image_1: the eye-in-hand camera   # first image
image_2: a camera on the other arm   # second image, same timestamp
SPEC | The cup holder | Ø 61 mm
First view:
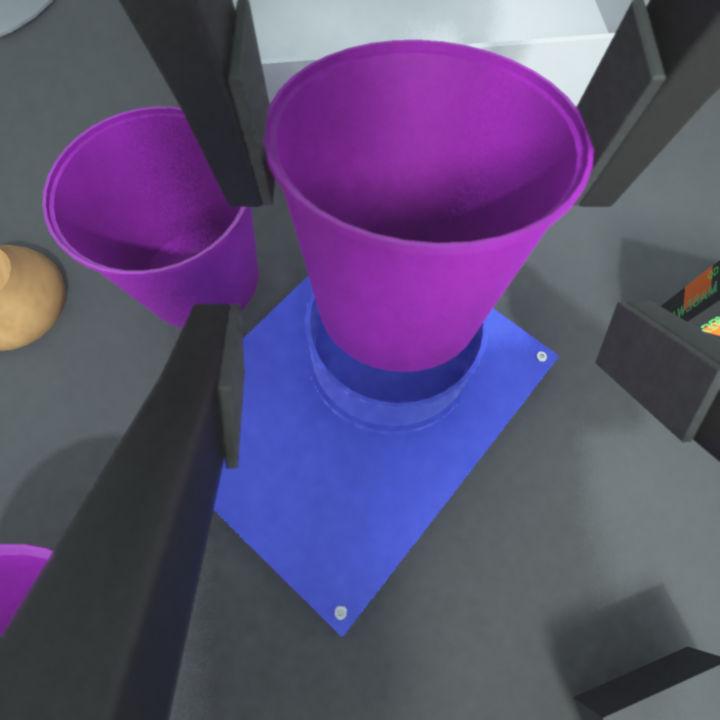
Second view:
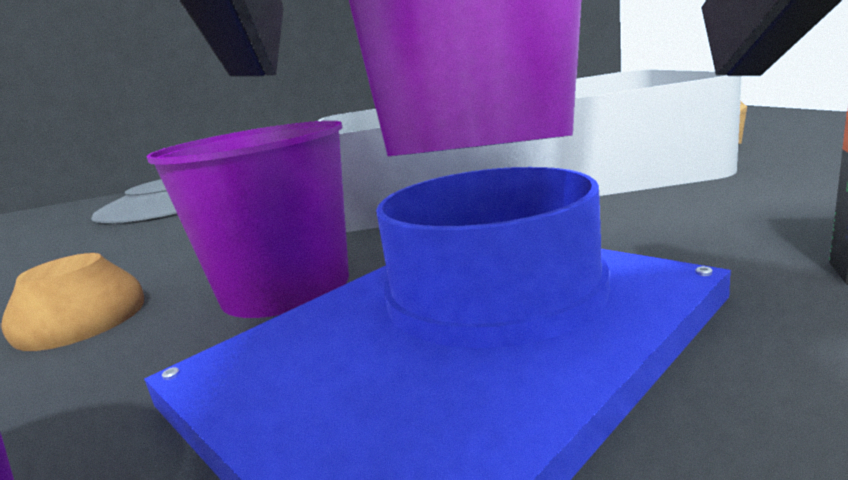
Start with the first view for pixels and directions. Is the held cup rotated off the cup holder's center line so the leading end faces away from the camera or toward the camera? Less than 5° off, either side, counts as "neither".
Toward

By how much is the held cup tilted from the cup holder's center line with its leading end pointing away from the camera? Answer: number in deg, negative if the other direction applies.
-10

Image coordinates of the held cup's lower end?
[399, 301]

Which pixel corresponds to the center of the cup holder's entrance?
[396, 319]

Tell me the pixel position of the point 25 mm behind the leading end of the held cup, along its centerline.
[407, 247]

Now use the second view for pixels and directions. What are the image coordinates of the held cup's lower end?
[478, 146]

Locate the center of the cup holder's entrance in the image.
[484, 192]

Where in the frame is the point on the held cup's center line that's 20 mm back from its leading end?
[471, 74]

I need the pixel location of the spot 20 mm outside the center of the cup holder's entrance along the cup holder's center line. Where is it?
[476, 124]

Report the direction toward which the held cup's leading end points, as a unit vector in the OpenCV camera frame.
[0.11, 0.98, 0.16]

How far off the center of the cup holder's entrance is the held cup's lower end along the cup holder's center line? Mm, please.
13.7 mm

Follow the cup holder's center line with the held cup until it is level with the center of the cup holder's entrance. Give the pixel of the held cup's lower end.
[483, 192]

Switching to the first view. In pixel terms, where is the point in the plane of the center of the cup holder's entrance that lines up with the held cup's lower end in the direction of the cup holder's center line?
[395, 319]
